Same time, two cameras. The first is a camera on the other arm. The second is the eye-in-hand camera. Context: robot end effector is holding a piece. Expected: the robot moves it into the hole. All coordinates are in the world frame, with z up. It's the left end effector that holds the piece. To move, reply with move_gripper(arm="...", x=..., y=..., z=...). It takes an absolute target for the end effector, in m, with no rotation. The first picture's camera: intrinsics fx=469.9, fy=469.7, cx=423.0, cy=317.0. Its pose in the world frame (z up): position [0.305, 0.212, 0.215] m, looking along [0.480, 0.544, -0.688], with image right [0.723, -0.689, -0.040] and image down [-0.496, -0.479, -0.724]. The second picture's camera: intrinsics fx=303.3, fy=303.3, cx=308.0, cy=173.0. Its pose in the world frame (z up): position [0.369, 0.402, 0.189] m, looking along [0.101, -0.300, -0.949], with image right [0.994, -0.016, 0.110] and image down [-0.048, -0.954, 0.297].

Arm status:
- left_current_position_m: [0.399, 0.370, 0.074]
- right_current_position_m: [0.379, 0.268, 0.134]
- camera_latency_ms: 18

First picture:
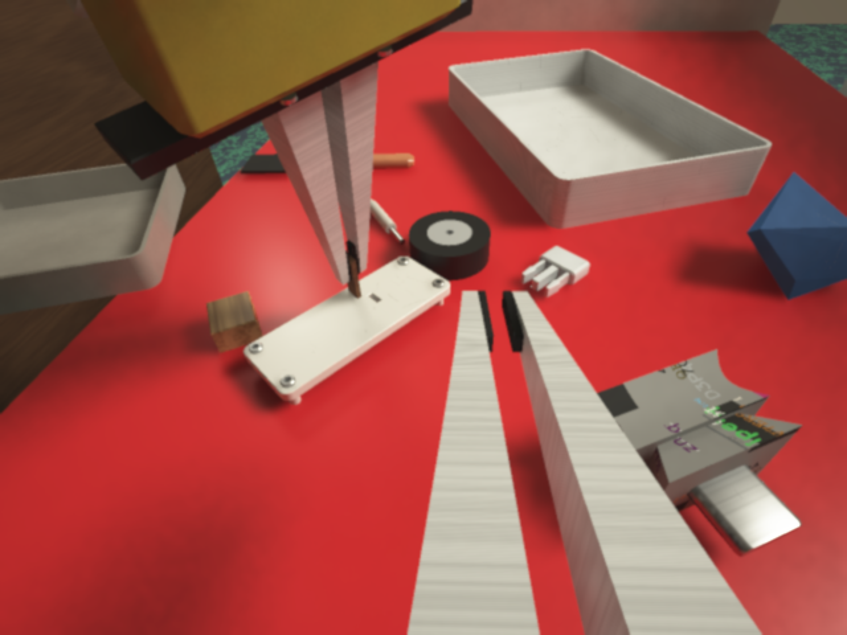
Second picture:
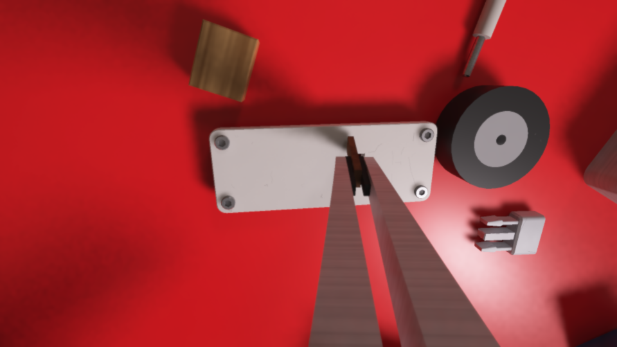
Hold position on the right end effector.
move_gripper(arm="right", x=0.379, y=0.268, z=0.134)

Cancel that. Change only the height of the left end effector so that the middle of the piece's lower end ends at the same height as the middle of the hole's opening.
move_gripper(arm="left", x=0.399, y=0.370, z=0.073)
